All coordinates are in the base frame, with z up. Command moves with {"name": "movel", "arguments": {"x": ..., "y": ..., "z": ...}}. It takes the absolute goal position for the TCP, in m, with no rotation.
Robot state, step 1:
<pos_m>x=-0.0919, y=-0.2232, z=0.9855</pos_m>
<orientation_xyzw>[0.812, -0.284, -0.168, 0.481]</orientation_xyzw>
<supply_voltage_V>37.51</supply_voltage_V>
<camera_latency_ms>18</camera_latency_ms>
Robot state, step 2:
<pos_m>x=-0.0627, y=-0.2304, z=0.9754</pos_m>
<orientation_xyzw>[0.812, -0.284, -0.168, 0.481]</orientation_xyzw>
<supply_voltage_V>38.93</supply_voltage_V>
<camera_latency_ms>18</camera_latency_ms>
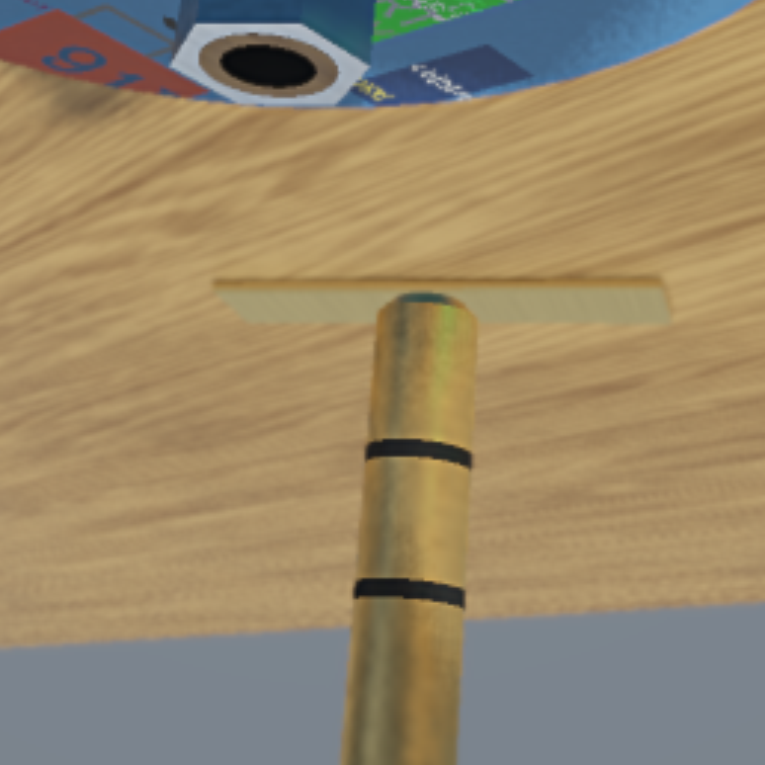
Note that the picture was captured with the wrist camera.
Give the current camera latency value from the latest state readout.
18 ms
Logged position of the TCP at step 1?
x=-0.0919, y=-0.2232, z=0.9855
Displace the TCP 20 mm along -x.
{"name": "movel", "arguments": {"x": -0.0827, "y": -0.2304, "z": 0.9754}}
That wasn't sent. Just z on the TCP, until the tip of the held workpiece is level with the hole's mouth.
{"name": "movel", "arguments": {"x": -0.0627, "y": -0.2304, "z": 0.9605}}
